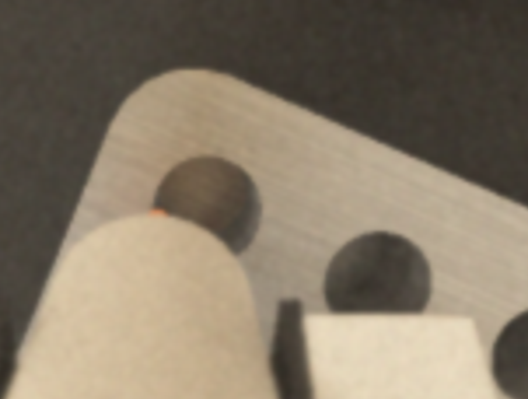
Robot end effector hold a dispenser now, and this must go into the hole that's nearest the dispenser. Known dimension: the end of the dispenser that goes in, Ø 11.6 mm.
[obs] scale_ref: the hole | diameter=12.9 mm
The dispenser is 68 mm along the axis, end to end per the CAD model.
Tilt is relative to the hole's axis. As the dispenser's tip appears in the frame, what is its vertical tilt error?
Tip tilted up
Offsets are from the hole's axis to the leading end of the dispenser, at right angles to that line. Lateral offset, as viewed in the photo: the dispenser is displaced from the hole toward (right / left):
Left
